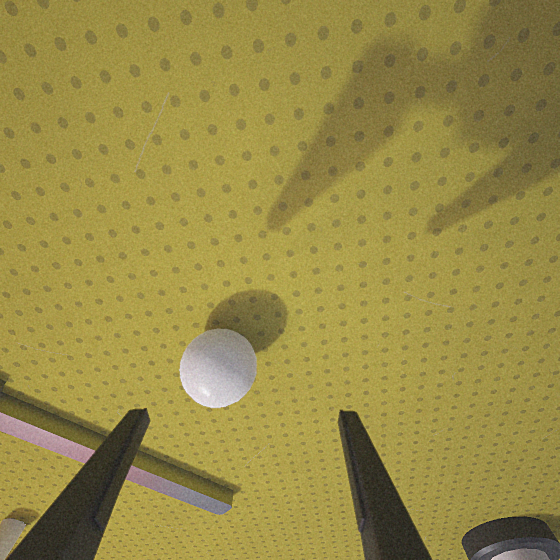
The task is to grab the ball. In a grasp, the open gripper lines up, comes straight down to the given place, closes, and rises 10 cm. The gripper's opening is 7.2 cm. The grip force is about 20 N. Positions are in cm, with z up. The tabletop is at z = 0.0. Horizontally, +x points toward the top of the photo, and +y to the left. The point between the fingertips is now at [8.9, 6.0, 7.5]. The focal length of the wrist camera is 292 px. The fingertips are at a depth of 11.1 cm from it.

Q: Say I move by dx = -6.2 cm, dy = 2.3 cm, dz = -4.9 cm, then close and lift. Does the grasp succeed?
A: No
